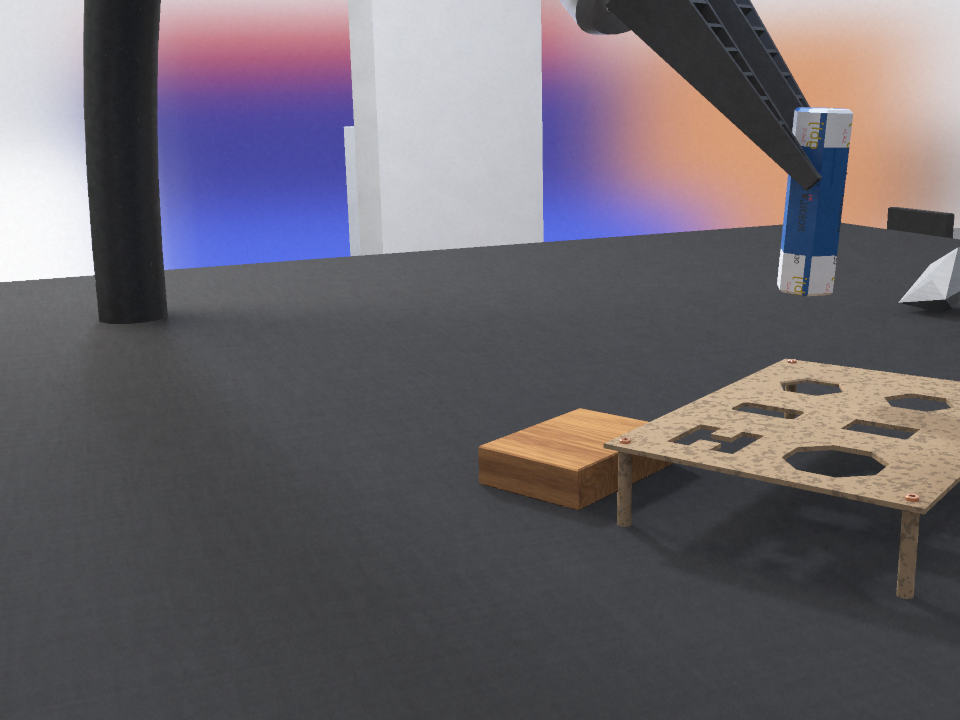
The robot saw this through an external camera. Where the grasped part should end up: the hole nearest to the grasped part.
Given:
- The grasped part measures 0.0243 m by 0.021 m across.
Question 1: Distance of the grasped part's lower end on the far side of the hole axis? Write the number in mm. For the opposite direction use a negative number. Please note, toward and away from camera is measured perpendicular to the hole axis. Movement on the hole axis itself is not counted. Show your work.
Lower end at (804, 291), hole at (812, 386)
Gap along the axis ≈ 39.9 mm
Pushed straight in, it lands at (799, 384)
Its miss has a component of 1.7 px away from the camera
Scale that way ≈ 0.59 px/mm
Offset = 1.7 / 0.59 = 2.9 mm
Answer: 2.9
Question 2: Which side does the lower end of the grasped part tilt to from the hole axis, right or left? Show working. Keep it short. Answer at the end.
Lower end at (804, 291)
50 mm back along its center line: (817, 168)
If it were straight, that would be at (809, 168)
The difference has a component of 7.4 px right
At about 2.6 px/mm, that's 7.4 / 2.6 = 2.8 mm
Its top leans asin(2.8 / 50) = 3° that way, so its lower end points left
Answer: left
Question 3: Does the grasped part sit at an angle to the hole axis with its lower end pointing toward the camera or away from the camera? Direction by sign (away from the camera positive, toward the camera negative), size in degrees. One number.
1
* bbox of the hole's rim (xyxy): [781, 378, 843, 394]
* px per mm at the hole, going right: 2.5
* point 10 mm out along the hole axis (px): (813, 363)
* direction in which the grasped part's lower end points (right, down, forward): [-0.02, 0.96, 0.28]
